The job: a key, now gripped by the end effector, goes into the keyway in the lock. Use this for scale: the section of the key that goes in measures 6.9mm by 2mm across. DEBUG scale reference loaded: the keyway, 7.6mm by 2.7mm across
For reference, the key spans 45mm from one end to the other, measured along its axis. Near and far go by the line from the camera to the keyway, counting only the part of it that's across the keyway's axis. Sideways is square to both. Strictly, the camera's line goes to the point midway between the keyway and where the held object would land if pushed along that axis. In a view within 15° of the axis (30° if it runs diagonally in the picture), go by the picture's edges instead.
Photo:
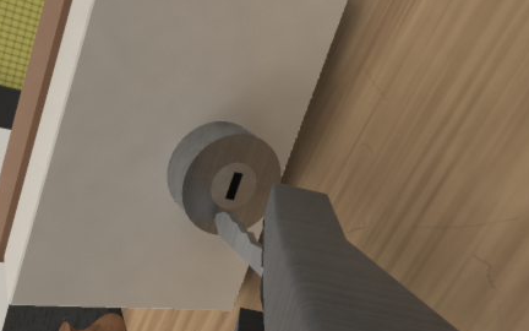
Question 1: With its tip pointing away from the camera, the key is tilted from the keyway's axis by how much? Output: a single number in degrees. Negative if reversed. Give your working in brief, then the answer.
If it were straight, the key would be seen about 35° from end-on
It's seen about 43° from end-on
Its tail end leans 43 - 35 = 8° farther from the camera, so its tip points closer to the camera
=> -8
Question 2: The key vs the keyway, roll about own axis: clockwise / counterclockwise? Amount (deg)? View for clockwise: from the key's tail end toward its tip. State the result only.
Counterclockwise, 9°
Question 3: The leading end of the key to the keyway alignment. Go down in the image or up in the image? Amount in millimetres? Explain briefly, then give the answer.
Tip at [218, 217], keyway at [234, 186]
Gap along the axis ≈ 1.3 mm
Pushed straight in, it lands at [216, 214]
Its miss has a component of 32.6 px down in the image
Scale that way ≈ 3.89 px/mm
Offset = 32.6 / 3.89 = 8.4 mm
=> Up, 8.4 mm
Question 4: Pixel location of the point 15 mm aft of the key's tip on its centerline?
[250, 247]
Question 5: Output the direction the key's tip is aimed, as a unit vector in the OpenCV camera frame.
[-0.57, -0.40, 0.72]
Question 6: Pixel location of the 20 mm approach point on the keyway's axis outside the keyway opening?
[271, 218]
